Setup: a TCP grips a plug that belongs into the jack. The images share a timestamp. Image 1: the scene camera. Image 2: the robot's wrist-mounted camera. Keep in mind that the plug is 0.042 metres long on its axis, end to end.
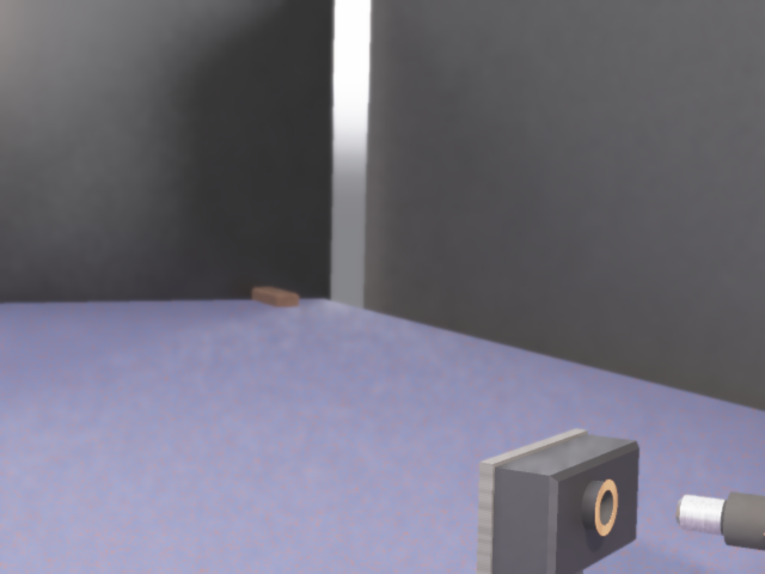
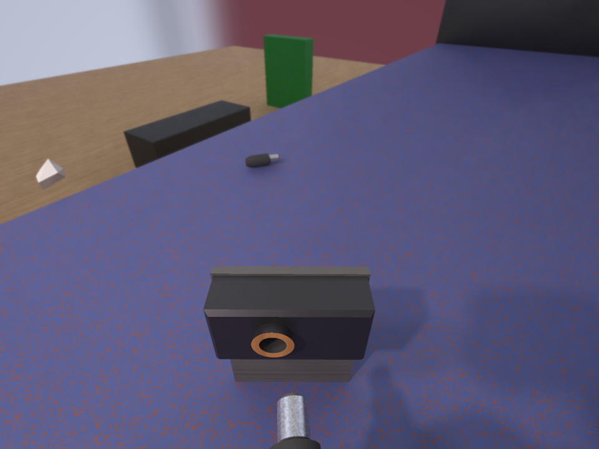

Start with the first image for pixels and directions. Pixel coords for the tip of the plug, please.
[679, 511]
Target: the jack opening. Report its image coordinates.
[606, 507]
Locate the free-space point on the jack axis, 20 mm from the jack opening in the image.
[674, 518]
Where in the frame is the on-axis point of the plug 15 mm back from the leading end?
[733, 518]
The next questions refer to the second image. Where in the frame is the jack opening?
[272, 345]
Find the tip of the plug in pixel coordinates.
[292, 398]
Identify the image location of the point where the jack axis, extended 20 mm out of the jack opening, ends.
[268, 402]
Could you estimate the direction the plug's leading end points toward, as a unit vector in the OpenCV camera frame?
[-0.08, -0.60, 0.80]
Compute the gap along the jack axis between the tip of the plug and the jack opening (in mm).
18.7
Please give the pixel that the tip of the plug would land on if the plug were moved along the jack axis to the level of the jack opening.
[293, 345]
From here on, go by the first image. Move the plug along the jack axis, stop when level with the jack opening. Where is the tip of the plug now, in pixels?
[616, 501]
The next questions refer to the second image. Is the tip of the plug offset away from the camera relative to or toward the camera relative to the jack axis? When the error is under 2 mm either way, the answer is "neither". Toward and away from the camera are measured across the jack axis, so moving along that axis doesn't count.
neither
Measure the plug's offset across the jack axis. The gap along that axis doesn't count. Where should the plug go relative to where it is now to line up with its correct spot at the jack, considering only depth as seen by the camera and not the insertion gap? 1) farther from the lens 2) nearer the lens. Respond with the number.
1
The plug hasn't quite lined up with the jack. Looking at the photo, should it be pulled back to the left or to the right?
It should be pulled back to the left.
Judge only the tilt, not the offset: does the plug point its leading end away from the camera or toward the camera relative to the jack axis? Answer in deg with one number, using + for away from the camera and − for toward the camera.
0.6
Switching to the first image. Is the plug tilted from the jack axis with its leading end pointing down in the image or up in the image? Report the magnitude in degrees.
1.5° down
